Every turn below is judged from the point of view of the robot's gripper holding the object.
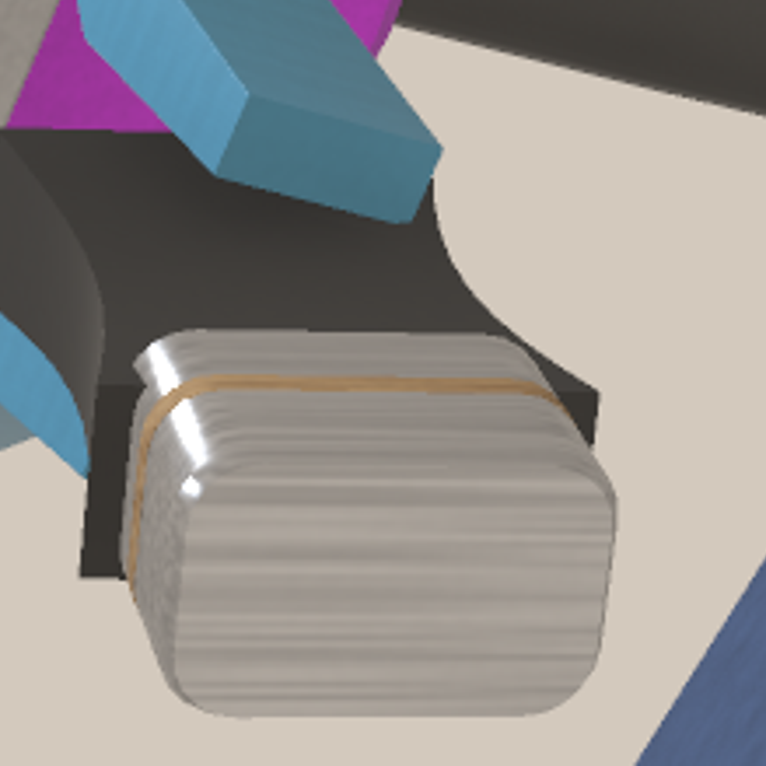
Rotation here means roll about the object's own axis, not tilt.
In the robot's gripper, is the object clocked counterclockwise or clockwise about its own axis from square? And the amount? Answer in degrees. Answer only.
18° clockwise
